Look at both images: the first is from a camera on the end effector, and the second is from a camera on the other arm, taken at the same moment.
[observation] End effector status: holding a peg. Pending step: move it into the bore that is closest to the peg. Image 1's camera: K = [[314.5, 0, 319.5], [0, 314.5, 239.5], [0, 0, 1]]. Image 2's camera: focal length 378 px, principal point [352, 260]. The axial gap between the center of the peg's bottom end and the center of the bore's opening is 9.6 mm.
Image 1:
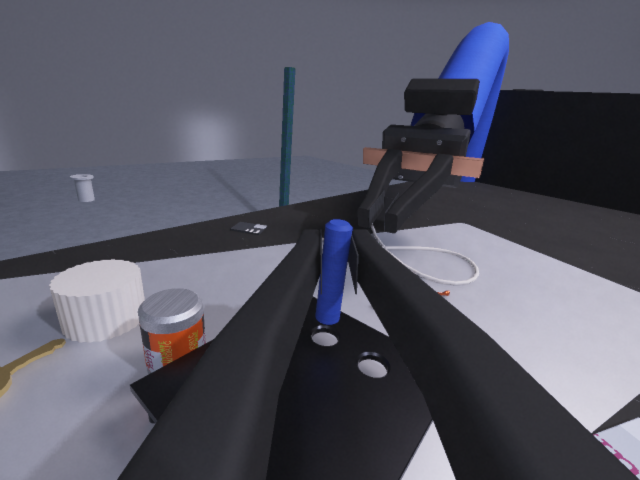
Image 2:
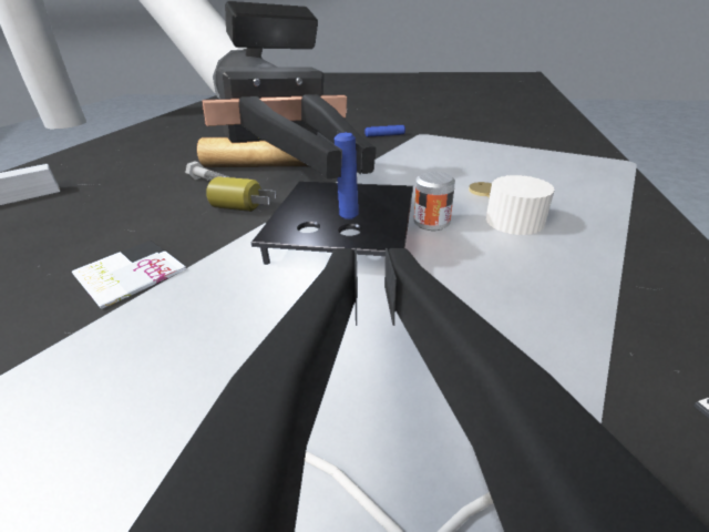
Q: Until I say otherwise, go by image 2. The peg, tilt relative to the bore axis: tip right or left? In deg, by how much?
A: 0.5 deg right

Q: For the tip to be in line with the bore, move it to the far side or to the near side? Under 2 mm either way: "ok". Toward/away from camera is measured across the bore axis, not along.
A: ok
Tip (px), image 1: [327, 319]
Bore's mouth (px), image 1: [325, 335]
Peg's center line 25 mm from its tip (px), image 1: [332, 275]
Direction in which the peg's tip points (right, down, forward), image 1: [-0.10, 0.92, 0.38]
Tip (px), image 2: [349, 216]
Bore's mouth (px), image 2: [350, 229]
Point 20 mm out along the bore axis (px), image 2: [348, 201]
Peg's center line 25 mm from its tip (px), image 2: [347, 179]
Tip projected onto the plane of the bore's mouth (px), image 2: [349, 229]
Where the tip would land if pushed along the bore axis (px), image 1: [325, 335]
